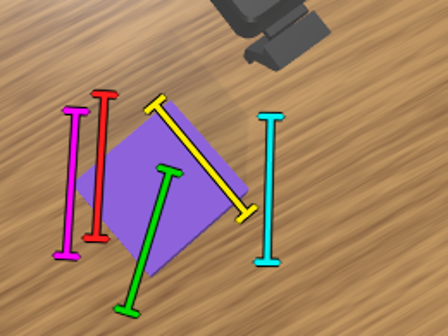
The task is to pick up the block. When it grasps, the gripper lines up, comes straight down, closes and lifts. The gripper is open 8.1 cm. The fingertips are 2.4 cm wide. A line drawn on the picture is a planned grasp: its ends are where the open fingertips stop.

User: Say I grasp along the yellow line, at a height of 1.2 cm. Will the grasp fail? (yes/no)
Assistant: no
